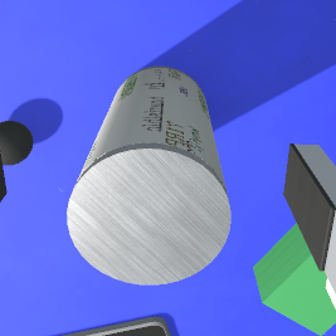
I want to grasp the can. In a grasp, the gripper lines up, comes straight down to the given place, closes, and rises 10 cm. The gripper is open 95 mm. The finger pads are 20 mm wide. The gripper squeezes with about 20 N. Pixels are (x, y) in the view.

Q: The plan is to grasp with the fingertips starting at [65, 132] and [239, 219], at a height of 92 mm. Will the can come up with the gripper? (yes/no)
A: yes
